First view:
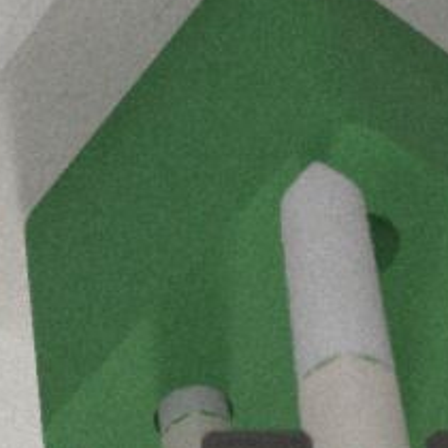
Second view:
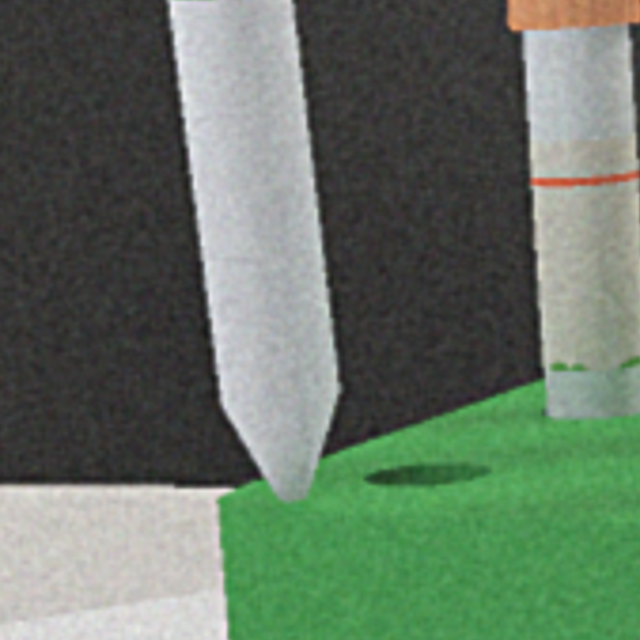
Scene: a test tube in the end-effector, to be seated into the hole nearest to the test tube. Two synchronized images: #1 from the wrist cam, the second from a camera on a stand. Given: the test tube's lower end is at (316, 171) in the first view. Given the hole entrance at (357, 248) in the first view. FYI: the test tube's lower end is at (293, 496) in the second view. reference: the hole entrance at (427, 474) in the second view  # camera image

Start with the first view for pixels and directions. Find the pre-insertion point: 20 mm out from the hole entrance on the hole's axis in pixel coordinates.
(397, 360)
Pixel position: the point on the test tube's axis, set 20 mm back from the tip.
(331, 273)
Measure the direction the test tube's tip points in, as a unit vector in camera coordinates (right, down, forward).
[0.00, -0.65, 0.76]
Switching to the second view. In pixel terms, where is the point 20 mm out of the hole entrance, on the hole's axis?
(409, 222)
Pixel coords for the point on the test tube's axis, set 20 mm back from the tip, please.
(261, 244)
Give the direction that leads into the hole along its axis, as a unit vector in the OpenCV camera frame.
[0.08, 0.98, 0.17]
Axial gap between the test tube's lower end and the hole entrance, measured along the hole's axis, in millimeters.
0 mm
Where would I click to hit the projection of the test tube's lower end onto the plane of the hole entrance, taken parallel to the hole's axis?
(293, 500)
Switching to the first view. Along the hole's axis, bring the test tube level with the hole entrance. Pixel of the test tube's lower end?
(316, 169)
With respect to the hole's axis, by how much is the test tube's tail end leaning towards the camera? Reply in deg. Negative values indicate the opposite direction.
6
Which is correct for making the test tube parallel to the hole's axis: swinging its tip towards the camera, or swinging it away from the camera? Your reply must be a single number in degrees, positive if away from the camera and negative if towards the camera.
-6
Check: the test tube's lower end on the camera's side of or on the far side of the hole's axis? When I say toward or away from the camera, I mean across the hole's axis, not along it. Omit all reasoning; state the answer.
camera's side
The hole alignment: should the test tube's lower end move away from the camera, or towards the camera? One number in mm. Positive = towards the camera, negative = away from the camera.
-13
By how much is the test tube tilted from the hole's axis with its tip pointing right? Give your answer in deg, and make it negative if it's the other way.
6
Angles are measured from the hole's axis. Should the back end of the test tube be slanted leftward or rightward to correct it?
It should be slanted rightward.
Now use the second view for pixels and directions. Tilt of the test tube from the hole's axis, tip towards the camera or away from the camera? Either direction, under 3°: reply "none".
away
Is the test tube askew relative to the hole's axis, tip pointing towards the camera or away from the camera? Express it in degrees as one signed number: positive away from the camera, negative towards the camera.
8
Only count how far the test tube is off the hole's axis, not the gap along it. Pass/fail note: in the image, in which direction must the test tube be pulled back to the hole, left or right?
Right
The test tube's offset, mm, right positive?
-11 mm
